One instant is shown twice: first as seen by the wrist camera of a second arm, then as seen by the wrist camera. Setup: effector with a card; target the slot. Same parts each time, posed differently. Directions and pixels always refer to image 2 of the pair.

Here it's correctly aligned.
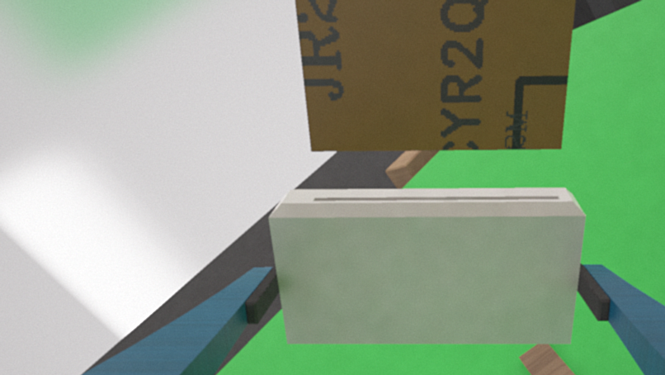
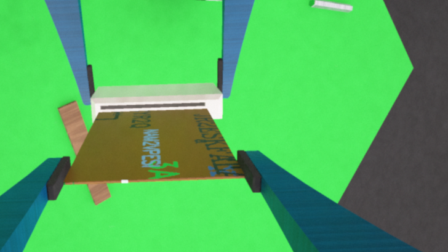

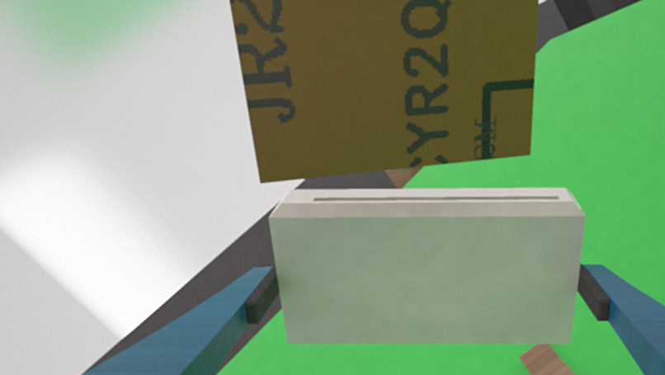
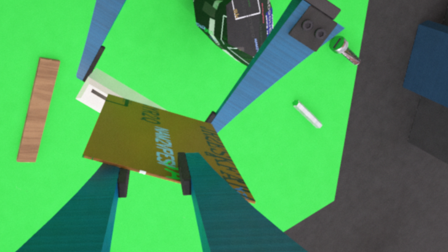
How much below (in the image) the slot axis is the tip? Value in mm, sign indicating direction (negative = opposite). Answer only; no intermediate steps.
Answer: -6.8
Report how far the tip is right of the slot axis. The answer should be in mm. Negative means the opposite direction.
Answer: 12.0
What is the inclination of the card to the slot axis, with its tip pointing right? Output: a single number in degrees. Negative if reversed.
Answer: -1
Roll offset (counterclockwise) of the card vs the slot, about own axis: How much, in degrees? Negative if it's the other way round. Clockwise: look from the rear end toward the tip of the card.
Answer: 15
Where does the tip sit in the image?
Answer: [160, 109]

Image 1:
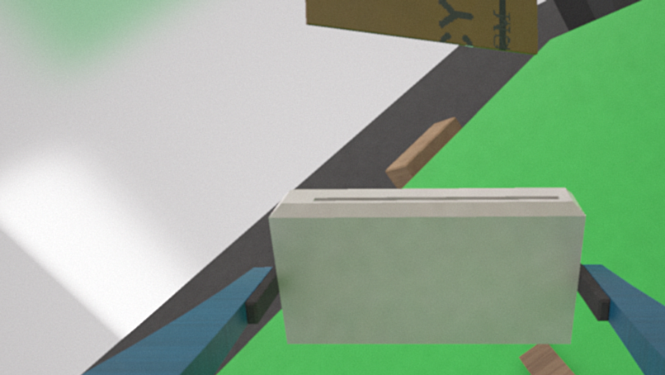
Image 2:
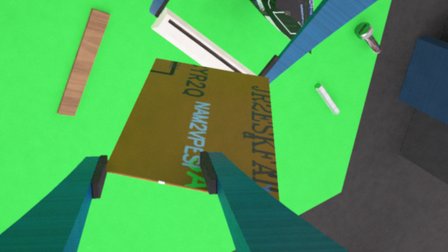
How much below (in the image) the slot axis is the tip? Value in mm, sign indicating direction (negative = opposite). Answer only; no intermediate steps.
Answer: 5.6
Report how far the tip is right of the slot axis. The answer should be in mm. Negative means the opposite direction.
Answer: -3.6
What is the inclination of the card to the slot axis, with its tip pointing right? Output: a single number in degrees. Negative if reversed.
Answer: 12
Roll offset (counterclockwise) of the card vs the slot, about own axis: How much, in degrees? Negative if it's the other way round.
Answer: 28
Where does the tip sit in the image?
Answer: [211, 68]
